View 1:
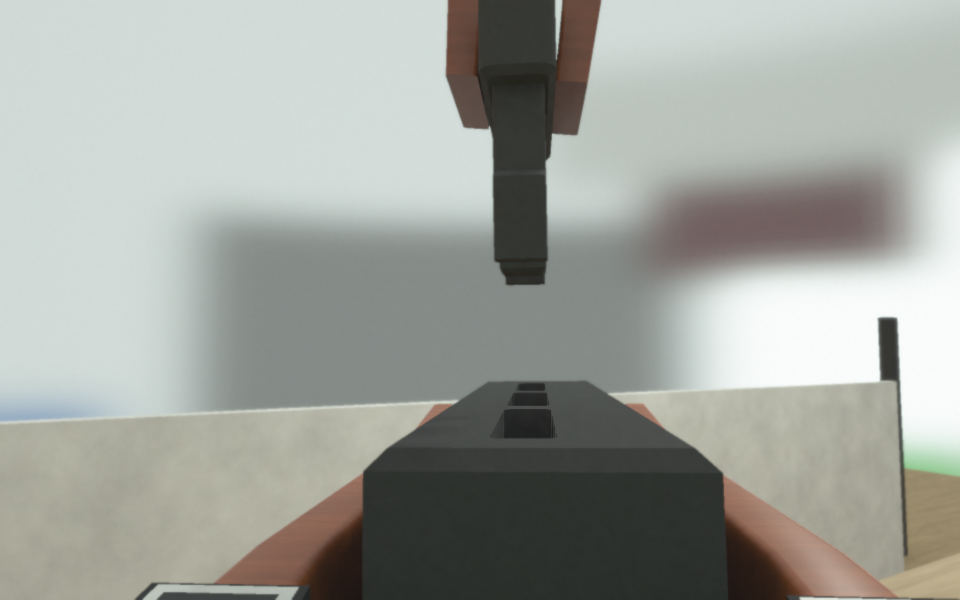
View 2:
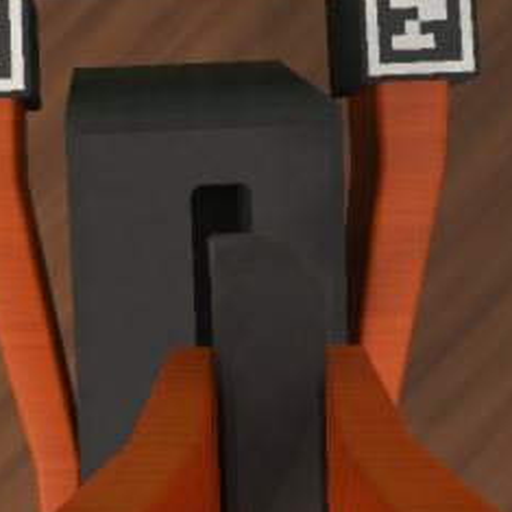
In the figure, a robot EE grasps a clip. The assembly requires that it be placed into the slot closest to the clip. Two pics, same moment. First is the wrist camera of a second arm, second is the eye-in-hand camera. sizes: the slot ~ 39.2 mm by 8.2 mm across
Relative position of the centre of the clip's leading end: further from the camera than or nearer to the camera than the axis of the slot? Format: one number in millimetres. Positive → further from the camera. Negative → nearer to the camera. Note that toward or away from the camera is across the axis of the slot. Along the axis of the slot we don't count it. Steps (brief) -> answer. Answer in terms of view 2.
View 2: leading end at (241, 372), slot at (225, 326)
View 1: leading end at (523, 273), slot at (525, 420)
Let g be the gap along the axis, d the offset away from view 2's camera, and s the offset to the right in view 2
s ≈ 0.1 mm
In view 2 it looks 5.7 mm out along the axis: 0.28 g + 0.96 d = 5.7
In view 1 it looks 21.8 mm out along the axis: 0.99 g + 0.1 d - 0.03 s = 21.8
Solving: g = 22.1 mm, d = -0.5 mm
Final answer: -0.5

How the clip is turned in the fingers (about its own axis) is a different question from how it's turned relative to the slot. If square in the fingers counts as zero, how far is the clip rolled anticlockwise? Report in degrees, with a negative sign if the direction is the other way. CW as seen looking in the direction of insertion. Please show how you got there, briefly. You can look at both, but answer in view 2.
Across its leading end, its midline runs from (212, 373) to (269, 370)
Square in the fingers, that would run from (212, 373) to (269, 370)
So it's rolled about 0°
Final answer: 0
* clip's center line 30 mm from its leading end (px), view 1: (520, 80)
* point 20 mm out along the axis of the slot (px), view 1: (523, 287)
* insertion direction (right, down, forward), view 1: [0.01, 1.00, -0.08]
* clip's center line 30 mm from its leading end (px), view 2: (270, 464)
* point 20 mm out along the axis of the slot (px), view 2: (239, 371)
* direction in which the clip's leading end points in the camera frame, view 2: [-0.04, -0.12, 0.99]
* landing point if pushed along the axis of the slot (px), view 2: (225, 322)
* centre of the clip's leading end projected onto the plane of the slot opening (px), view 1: (525, 421)
